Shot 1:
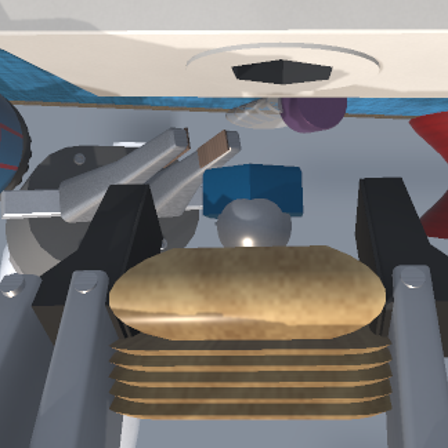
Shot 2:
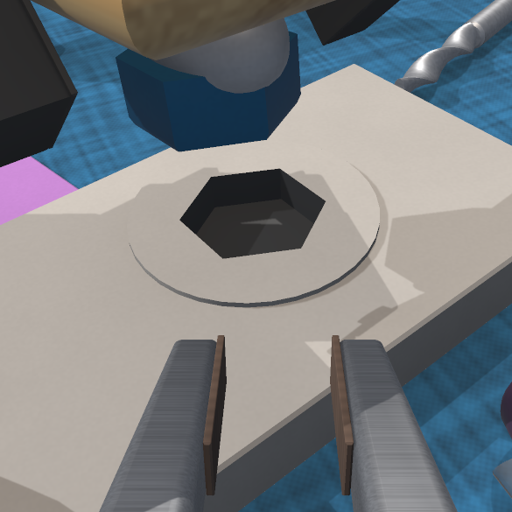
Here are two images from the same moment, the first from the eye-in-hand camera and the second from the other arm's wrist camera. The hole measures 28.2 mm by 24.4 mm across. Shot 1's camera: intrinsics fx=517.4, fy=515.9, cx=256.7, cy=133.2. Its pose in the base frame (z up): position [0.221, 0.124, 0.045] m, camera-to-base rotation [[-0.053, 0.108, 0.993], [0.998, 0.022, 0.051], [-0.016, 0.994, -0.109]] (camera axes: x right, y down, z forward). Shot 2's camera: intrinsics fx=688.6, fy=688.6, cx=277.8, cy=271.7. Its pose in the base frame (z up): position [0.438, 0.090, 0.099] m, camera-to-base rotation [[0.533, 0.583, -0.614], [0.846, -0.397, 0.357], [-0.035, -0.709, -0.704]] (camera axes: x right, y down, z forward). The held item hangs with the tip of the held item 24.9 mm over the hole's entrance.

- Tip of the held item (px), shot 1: (253,172)
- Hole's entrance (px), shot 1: (282,73)
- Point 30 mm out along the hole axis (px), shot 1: (280,192)
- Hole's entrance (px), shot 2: (253,210)
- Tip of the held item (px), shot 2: (216,113)
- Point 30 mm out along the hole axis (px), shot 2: (241,65)
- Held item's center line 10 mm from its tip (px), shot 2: (208,51)
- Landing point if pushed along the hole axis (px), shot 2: (230,231)
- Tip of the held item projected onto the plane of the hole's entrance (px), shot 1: (255,75)

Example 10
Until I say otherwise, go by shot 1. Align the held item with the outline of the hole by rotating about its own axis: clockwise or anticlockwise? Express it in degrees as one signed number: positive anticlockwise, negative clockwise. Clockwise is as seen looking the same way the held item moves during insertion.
0

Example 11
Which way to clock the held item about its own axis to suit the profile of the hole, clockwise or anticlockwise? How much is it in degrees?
0 degrees

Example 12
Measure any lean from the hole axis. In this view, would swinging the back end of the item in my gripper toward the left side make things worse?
No

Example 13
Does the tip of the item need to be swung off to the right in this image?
Yes.

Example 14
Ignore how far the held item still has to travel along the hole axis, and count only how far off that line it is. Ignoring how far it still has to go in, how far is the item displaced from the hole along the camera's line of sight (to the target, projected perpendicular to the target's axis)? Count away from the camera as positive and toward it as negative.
+2.2 mm

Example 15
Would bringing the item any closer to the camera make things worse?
No

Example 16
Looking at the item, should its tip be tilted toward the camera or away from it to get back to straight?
toward

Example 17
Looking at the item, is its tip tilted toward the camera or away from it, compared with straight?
away
